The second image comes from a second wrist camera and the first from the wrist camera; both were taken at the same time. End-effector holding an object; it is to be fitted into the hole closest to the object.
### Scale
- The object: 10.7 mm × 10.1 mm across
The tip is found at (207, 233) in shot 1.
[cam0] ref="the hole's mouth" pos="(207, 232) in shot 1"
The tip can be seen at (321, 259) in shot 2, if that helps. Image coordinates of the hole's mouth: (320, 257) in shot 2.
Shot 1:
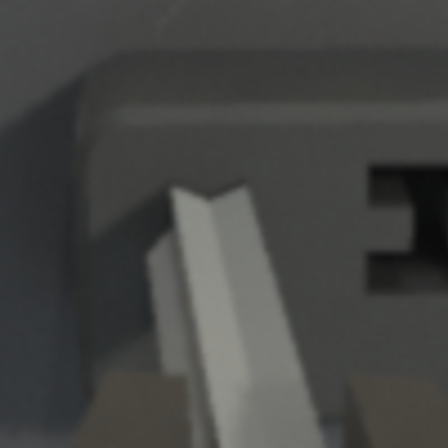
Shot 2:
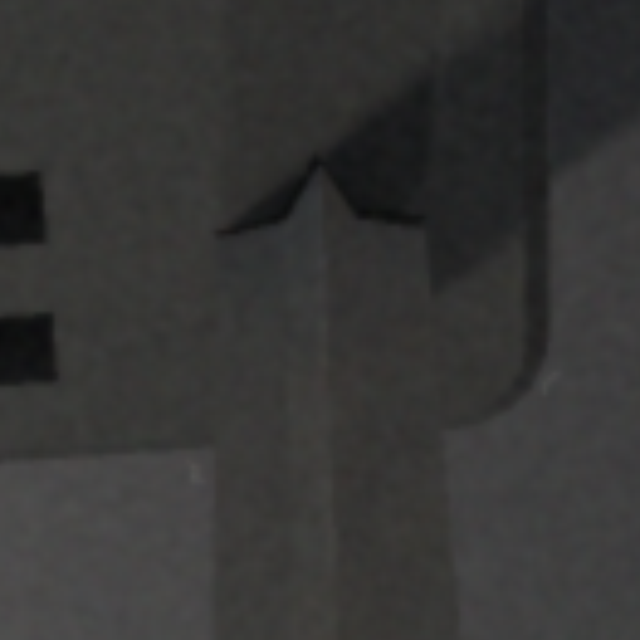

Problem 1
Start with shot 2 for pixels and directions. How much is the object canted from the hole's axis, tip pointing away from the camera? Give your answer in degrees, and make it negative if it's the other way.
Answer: -1
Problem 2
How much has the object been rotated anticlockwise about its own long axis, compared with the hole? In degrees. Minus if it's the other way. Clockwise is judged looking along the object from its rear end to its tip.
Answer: -1
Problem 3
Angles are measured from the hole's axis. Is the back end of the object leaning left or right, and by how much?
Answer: Left, 2°
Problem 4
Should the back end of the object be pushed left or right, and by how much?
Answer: Right, 2°
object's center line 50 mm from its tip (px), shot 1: (247, 413)
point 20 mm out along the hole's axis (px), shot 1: (212, 297)
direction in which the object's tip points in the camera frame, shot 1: [-0.05, -0.38, 0.92]
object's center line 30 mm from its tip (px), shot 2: (330, 526)
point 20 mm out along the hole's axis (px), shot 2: (341, 420)
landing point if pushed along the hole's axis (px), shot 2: (321, 256)
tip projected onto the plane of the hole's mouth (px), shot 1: (206, 232)
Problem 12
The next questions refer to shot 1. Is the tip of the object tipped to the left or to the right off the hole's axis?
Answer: left
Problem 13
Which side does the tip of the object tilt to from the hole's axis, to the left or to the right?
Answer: left
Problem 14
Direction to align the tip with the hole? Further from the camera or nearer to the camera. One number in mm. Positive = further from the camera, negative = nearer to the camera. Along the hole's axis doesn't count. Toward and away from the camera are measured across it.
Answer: 0.0
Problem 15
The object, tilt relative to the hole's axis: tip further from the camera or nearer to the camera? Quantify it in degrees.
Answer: further, 1°
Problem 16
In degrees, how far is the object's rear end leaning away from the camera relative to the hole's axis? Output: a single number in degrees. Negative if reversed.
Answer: -1
